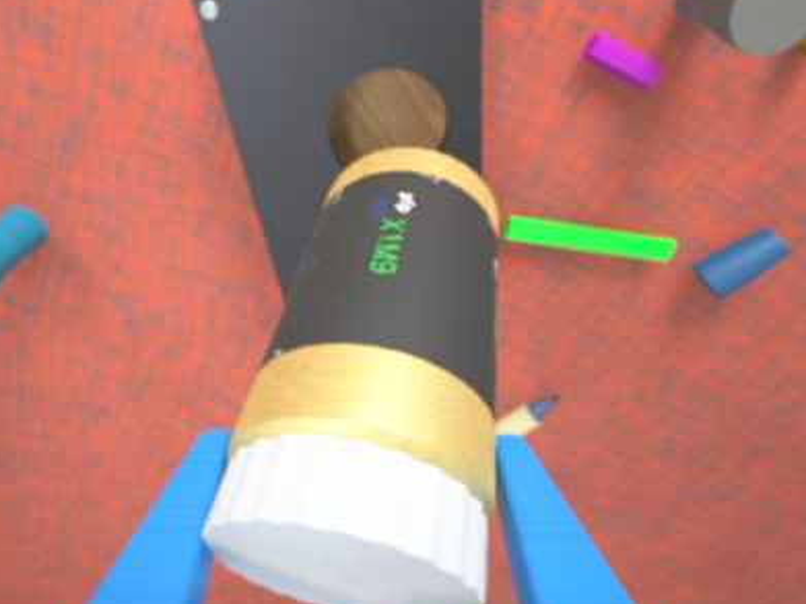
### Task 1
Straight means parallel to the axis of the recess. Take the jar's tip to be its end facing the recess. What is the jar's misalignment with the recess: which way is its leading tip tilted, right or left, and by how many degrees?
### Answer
Right, 12 degrees
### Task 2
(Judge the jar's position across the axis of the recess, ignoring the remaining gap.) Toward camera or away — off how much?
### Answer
4.0 mm toward the camera.
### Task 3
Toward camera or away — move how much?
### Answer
4.0 mm away from the camera.
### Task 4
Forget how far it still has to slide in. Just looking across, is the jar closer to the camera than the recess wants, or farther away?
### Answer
closer
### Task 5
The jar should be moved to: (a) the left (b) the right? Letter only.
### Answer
a
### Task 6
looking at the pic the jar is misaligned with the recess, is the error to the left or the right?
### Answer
to the right
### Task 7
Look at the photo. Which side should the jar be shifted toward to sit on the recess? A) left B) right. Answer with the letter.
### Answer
A
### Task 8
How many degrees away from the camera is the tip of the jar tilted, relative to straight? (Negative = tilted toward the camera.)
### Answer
-6°
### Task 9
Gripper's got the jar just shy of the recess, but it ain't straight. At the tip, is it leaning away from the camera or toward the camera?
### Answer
Toward
